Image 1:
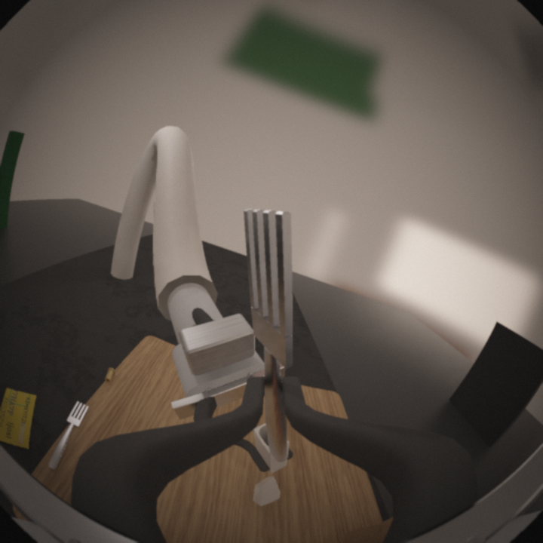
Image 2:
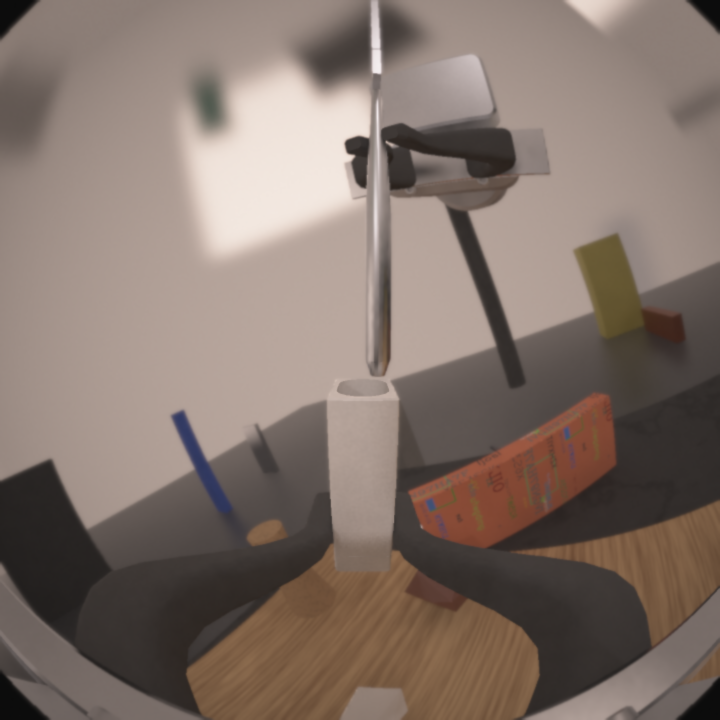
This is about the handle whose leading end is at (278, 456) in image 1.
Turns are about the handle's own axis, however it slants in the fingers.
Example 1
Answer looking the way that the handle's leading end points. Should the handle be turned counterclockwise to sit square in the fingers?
no
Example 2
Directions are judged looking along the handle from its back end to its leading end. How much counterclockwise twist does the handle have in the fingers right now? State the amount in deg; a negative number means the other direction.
+30
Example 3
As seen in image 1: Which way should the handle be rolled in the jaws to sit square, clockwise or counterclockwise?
clockwise
